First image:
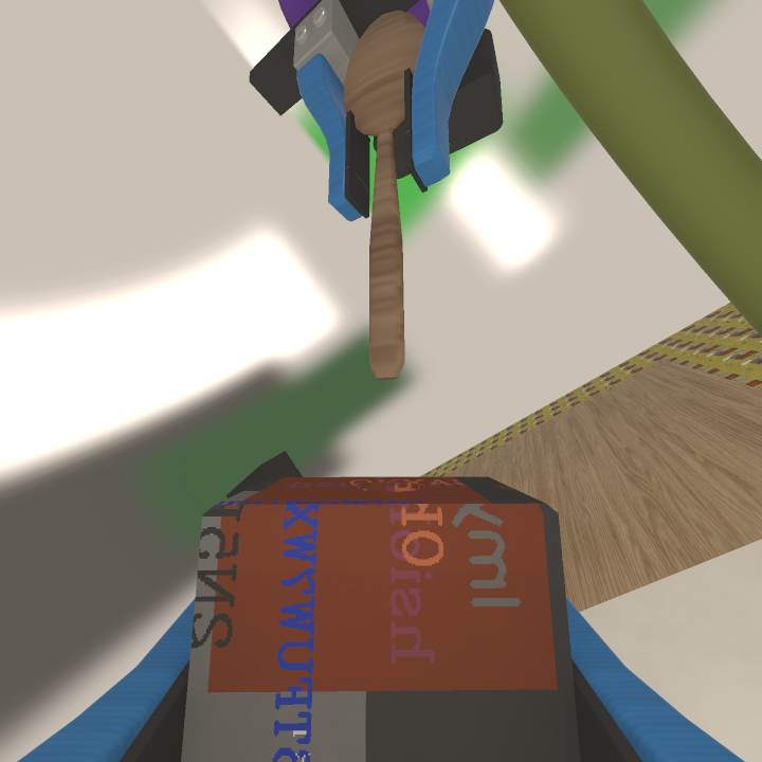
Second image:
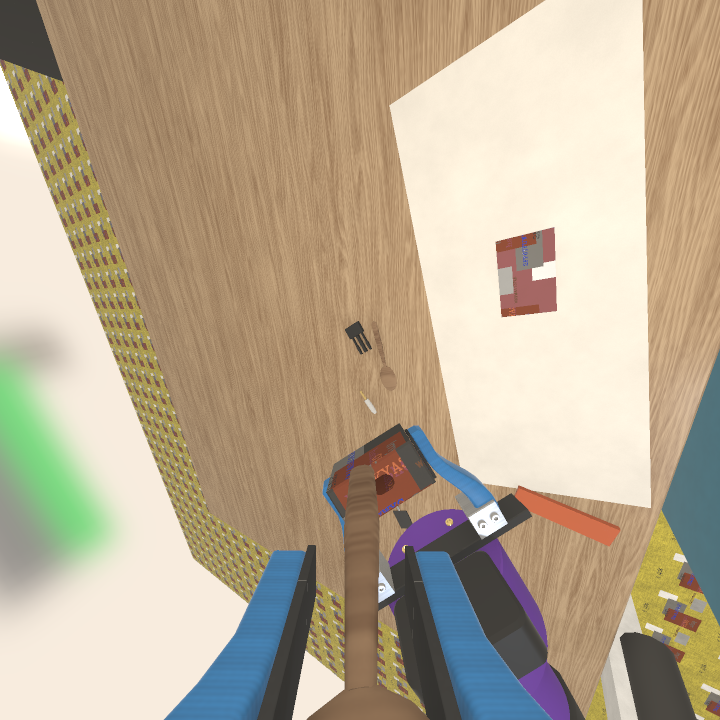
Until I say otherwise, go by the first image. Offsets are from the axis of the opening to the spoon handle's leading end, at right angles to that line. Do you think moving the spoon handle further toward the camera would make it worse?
No
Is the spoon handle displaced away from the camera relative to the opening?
Yes
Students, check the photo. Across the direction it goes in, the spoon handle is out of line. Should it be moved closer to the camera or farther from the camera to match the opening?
Closer
